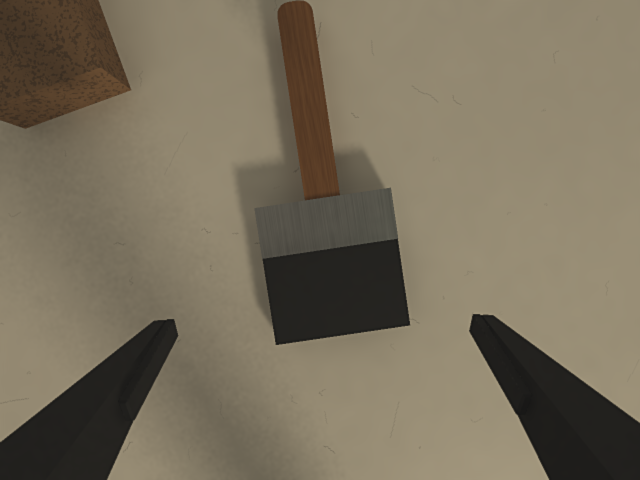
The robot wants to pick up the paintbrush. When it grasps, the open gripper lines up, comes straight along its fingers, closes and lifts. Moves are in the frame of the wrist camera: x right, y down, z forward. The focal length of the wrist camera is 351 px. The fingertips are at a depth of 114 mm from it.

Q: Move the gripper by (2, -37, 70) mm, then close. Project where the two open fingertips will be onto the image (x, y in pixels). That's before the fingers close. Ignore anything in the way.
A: (234, 223) and (415, 220)

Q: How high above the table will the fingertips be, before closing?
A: 6 mm

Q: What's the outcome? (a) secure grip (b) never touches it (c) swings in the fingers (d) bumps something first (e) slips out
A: a
